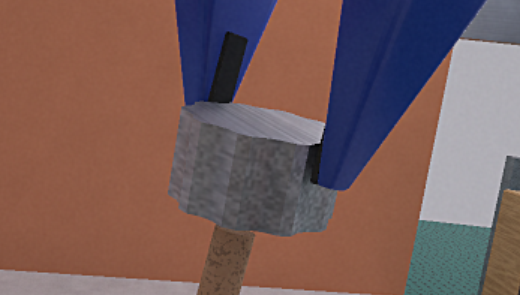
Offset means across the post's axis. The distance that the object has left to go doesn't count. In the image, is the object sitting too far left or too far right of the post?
Right
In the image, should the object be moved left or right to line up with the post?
Left
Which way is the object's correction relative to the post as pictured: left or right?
Left
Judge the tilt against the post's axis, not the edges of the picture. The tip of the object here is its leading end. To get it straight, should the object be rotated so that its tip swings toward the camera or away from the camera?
Toward the camera
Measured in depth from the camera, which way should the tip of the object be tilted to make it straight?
Toward the camera
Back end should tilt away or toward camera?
away
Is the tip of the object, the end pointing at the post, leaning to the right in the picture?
Yes
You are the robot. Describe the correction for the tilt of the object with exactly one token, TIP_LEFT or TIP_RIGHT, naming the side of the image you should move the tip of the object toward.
TIP_LEFT
